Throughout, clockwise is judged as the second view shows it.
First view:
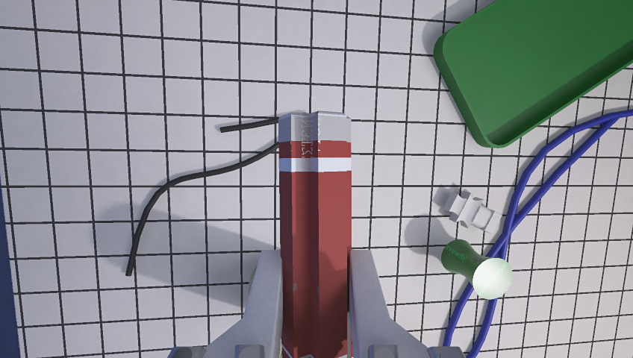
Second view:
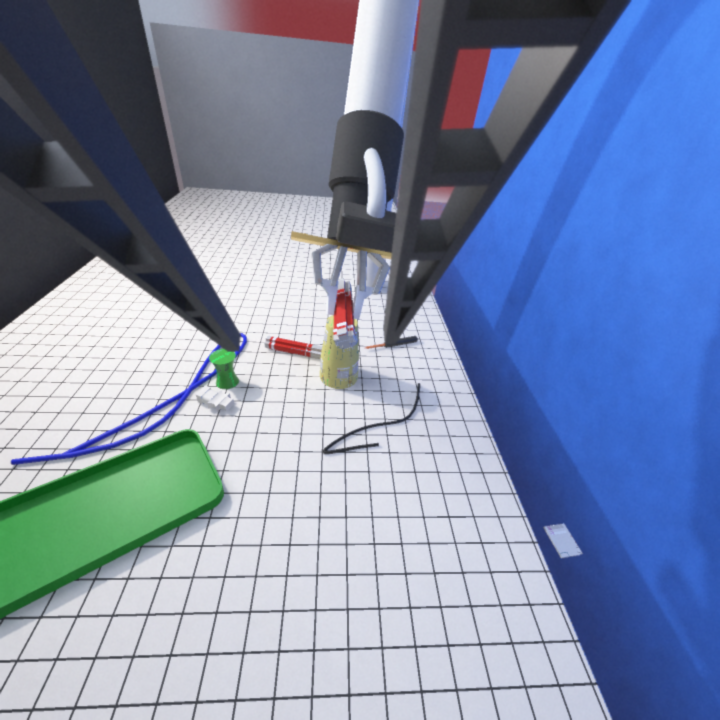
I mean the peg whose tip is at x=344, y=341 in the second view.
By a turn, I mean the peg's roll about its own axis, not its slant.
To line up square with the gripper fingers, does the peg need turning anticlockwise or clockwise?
Clockwise

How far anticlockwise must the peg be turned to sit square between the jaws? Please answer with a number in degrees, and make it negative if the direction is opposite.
-29
